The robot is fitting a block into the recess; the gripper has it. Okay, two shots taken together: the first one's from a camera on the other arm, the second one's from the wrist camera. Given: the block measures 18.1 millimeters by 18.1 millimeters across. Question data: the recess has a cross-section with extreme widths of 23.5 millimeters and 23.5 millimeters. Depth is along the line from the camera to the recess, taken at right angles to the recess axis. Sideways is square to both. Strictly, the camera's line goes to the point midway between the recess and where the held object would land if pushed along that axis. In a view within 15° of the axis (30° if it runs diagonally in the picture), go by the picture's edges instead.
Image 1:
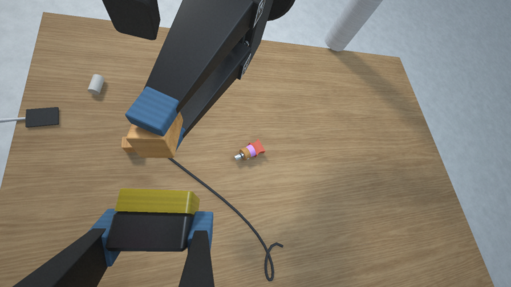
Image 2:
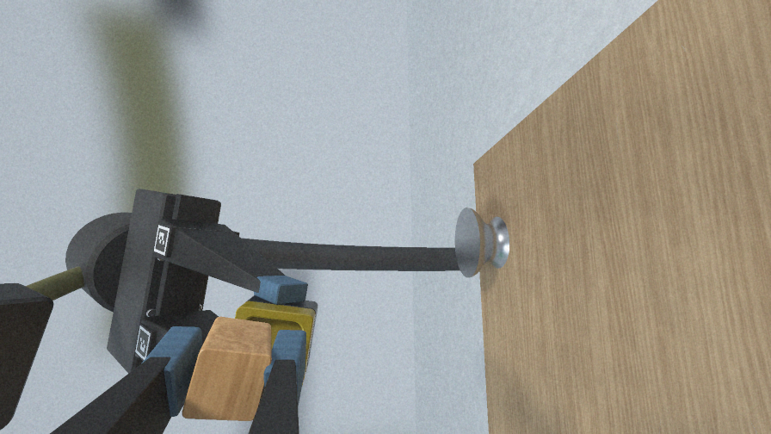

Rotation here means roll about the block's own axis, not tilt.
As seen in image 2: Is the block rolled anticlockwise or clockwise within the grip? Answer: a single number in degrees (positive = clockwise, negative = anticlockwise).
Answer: 11
